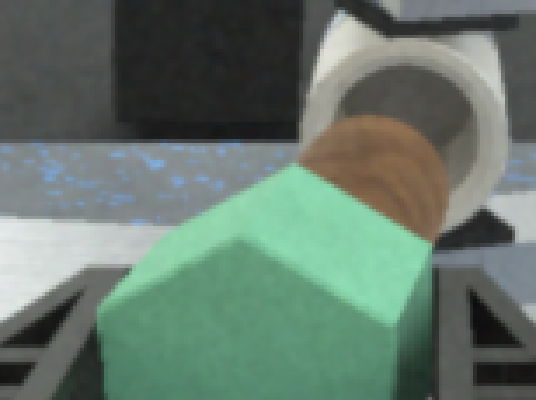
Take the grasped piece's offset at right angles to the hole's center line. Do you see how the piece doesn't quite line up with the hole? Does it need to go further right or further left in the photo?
It needs to go further right.

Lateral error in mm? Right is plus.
-4 mm

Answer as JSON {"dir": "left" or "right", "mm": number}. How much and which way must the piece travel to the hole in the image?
{"dir": "right", "mm": 4}

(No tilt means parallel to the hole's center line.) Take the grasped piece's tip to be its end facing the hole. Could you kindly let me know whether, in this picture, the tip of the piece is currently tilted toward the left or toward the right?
The tip is tilted toward the right.

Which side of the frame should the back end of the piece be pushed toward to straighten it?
Right
